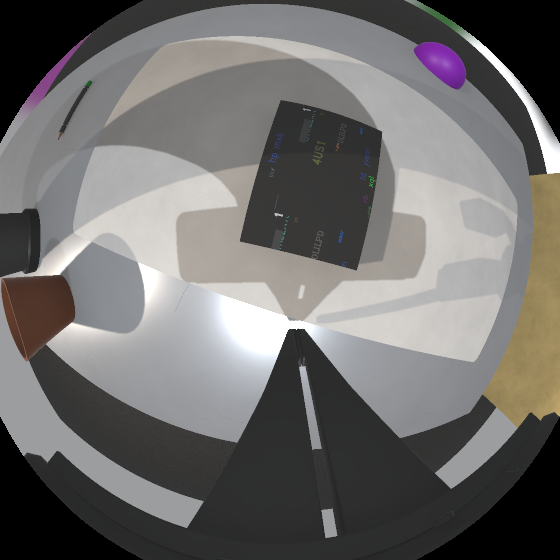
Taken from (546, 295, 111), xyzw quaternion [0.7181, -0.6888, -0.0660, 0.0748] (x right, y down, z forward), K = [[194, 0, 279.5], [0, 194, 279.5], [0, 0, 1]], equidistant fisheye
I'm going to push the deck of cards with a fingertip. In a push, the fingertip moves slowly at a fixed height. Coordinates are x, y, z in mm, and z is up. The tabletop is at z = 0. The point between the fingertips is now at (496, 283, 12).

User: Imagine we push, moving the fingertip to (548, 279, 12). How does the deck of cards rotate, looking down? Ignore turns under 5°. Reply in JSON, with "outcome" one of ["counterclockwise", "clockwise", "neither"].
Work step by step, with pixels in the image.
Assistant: The push goes from (296, 332) to (311, 239).
In the image, it goes mostly up.
The center of mass is at (317, 179).
The push's line passes through the center of mass.
Pushing up, through the center of mass, slides it with almost no turn.
Answer: {"outcome": "neither"}
